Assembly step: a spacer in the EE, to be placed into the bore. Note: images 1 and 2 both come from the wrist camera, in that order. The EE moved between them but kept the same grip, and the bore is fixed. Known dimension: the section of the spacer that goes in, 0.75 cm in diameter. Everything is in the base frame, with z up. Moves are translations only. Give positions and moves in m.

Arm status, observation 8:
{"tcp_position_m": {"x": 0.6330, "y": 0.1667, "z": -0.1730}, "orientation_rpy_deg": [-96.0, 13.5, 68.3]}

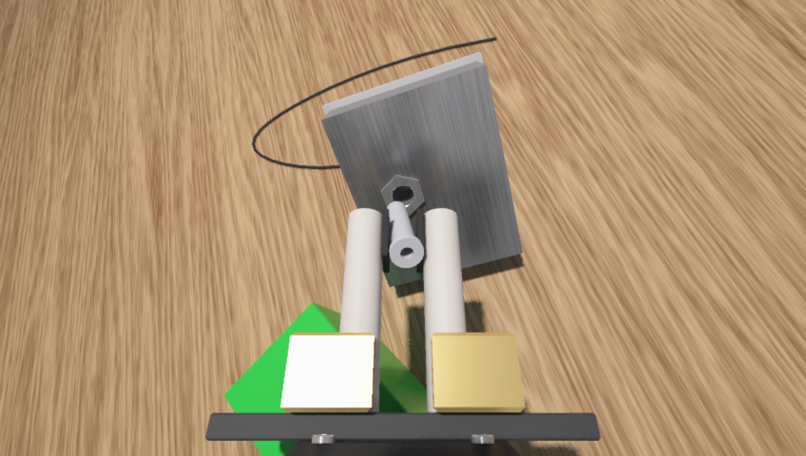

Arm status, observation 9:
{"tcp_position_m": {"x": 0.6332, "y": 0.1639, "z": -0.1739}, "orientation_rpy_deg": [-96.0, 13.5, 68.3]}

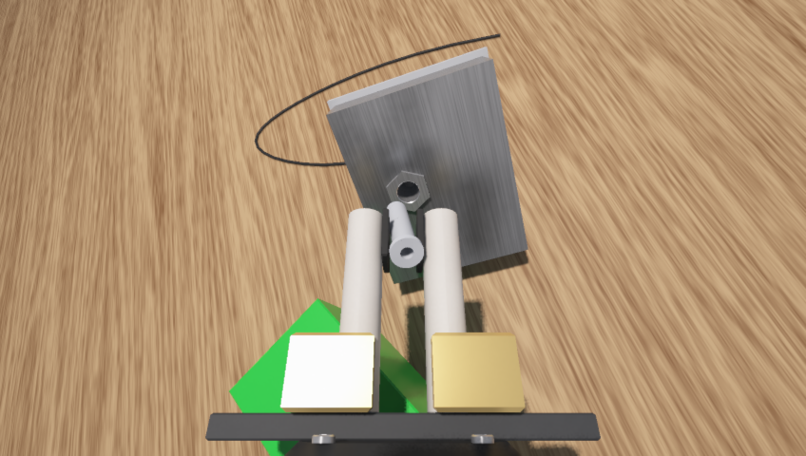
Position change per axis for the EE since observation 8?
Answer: {"x": 0.0002, "y": -0.0028, "z": -0.0009}
